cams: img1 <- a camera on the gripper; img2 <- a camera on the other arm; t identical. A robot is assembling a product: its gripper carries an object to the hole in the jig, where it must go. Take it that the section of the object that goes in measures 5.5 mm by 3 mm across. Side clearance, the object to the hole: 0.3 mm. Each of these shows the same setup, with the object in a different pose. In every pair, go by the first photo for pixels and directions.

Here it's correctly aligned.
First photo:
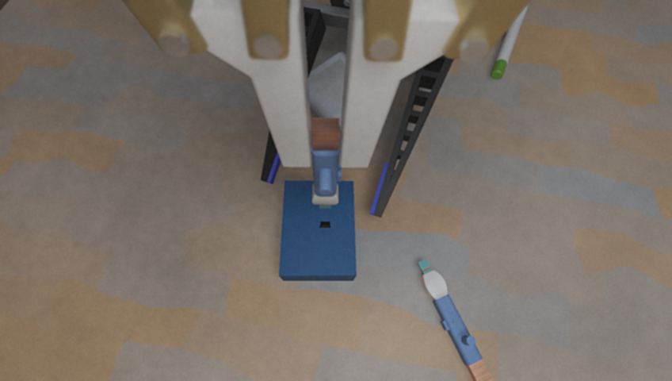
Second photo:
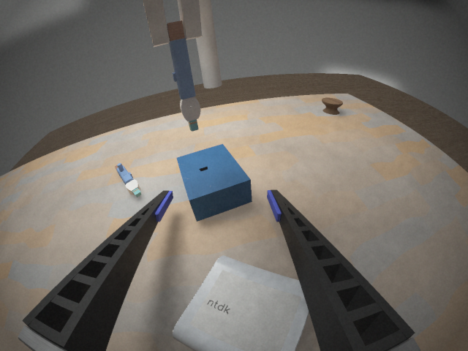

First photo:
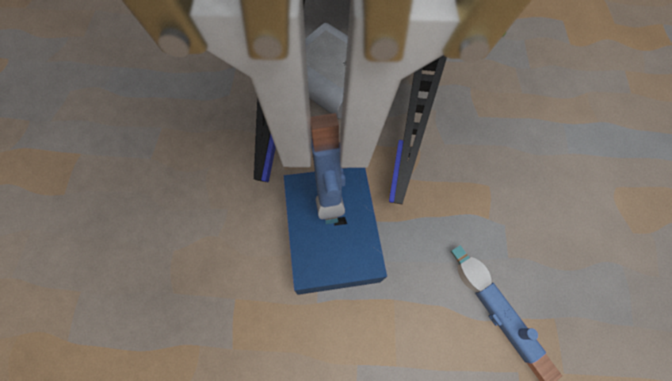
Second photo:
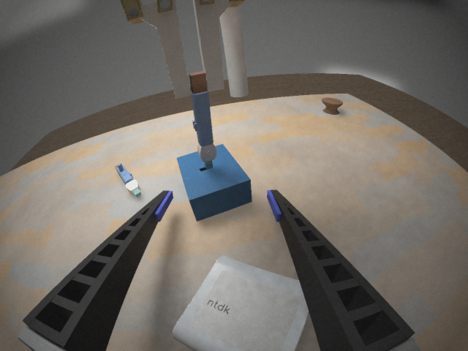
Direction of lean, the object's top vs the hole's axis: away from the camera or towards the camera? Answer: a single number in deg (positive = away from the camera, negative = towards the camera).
7

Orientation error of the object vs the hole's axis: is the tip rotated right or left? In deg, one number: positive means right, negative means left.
4

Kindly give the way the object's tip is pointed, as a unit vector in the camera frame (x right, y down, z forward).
[0.02, 0.52, 0.85]

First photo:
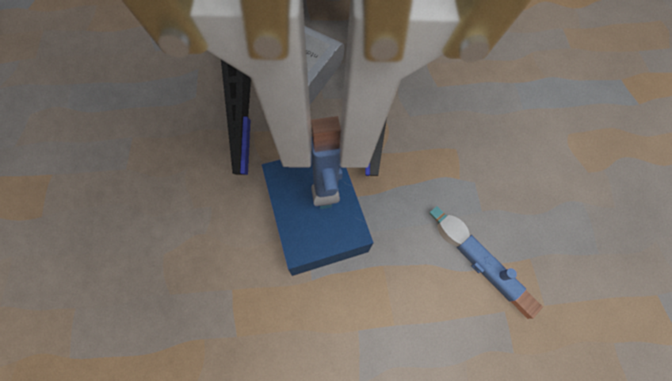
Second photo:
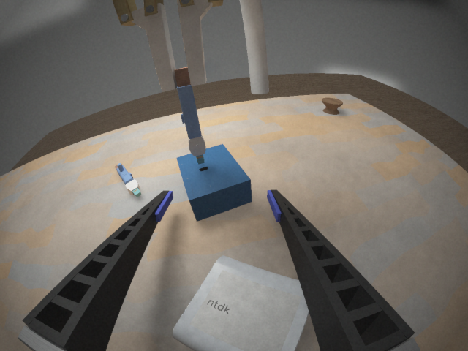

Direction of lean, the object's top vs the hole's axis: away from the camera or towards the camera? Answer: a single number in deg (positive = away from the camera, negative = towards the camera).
0

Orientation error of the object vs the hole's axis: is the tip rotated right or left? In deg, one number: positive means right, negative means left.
0

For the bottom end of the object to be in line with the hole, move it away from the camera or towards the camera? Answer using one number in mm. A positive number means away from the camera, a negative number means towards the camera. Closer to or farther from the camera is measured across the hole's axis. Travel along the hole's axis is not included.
4

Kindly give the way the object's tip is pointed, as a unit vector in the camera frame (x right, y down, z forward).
[-0.03, 0.40, 0.92]
